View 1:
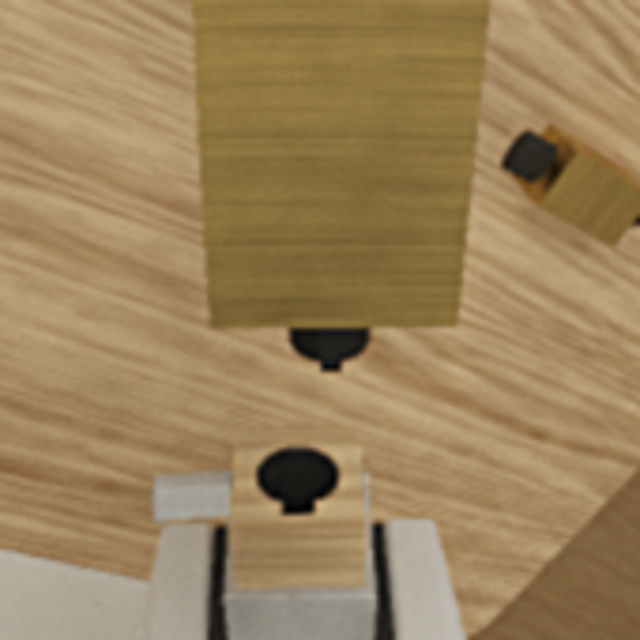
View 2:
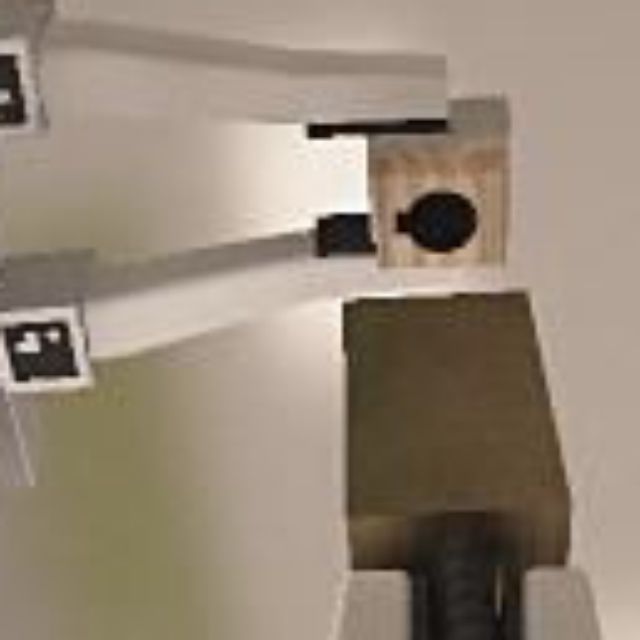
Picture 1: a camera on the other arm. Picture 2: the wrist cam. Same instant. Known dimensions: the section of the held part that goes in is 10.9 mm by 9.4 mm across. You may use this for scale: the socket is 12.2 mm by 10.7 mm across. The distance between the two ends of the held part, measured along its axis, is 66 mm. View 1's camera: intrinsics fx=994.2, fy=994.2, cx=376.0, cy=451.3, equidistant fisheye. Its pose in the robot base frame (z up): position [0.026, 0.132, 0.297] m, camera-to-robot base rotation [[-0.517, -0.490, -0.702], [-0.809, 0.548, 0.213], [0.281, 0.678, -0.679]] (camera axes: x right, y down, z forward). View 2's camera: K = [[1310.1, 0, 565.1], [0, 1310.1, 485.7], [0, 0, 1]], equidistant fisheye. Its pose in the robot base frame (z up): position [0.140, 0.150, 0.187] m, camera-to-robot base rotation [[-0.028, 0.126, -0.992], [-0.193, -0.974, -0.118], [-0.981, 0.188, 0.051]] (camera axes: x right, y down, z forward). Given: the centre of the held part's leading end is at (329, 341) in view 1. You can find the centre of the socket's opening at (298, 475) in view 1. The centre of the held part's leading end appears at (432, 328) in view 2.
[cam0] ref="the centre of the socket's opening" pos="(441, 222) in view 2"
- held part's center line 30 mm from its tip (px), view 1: (334, 94)
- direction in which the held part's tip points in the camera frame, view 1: [-0.04, 0.75, 0.66]
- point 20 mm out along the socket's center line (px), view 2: (445, 292)
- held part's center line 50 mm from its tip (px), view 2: (460, 583)
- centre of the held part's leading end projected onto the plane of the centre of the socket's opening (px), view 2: (429, 243)
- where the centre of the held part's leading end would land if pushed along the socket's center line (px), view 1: (327, 484)

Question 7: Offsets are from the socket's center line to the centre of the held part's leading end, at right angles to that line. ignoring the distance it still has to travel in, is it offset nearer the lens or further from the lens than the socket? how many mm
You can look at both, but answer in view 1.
nearer the lens, 2 mm

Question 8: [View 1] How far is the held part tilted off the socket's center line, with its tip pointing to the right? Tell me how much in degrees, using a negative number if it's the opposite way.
0
